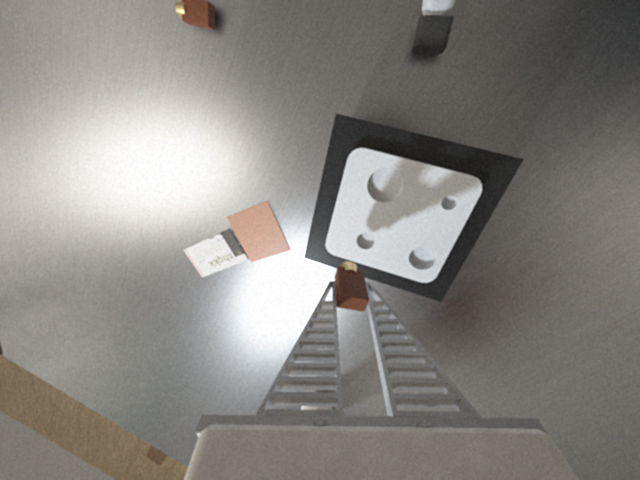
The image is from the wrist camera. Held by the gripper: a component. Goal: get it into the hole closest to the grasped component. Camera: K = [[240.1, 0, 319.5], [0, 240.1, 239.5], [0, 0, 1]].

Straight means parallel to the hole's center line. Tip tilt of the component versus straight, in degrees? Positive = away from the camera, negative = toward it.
-8.3°
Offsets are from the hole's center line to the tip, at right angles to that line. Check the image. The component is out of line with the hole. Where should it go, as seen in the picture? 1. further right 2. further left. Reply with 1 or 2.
1
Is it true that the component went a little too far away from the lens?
Yes
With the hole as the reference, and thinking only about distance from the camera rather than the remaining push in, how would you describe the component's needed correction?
Closer to the camera
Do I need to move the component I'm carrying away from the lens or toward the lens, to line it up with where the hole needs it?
I need to move it toward the lens.
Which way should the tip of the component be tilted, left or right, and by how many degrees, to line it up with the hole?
Right, 13.2 degrees
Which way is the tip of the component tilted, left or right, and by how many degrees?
Left, 13.2 degrees
